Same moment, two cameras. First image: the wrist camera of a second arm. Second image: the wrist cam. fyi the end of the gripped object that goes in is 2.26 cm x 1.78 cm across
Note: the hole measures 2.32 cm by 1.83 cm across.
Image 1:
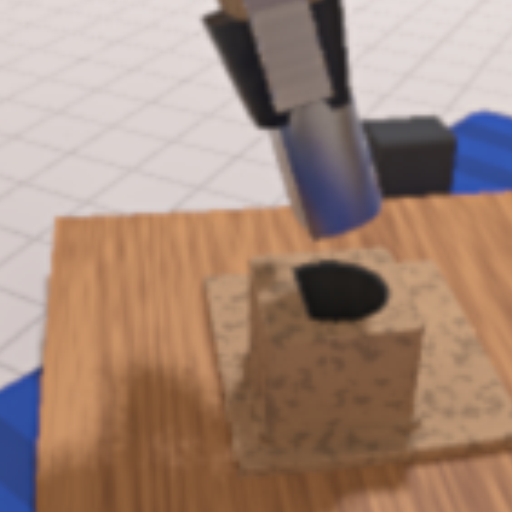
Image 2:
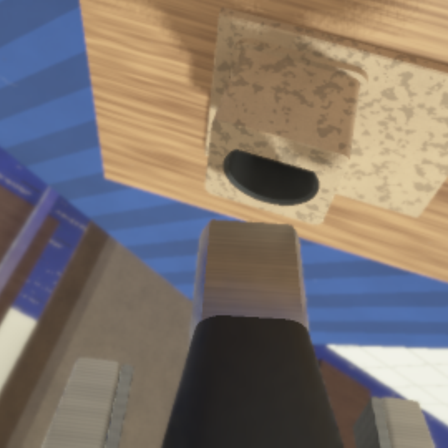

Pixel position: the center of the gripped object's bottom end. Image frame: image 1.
[331, 219]
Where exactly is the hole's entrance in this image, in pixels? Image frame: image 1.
[333, 290]
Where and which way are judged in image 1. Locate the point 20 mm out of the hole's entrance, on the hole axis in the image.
[338, 212]
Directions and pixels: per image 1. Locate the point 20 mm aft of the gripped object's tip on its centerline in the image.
[306, 131]
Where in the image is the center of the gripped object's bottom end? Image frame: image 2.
[249, 241]
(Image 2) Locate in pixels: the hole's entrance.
[270, 177]
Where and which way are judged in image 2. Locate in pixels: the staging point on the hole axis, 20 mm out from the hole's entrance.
[250, 250]
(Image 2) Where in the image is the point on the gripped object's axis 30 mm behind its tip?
[249, 379]
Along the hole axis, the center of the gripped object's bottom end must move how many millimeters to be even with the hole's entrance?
18.8 mm
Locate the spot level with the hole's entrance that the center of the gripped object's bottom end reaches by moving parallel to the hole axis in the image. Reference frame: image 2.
[267, 172]
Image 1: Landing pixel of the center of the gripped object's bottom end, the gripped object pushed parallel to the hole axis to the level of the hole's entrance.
[326, 292]
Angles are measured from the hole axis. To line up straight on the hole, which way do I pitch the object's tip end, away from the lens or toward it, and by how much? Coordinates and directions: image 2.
Toward the lens, 16°
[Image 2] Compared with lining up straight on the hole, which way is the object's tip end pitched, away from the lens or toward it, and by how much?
Away from the lens, 16°
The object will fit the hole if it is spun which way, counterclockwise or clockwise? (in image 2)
clockwise
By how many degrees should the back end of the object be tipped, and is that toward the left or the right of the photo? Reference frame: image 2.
12°, toward the left.
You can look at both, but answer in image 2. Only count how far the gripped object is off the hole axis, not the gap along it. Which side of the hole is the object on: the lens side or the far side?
the lens side
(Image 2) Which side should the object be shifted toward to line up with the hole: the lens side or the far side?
the far side
